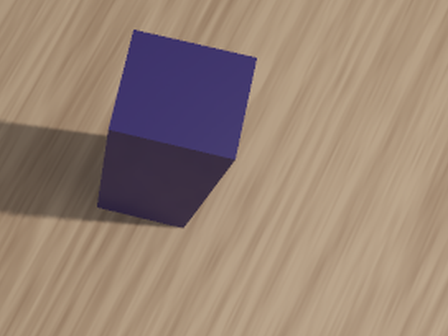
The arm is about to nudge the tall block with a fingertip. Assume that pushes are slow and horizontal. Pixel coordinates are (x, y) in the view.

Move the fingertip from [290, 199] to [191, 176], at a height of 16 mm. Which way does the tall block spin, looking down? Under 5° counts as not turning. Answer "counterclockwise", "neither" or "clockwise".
neither
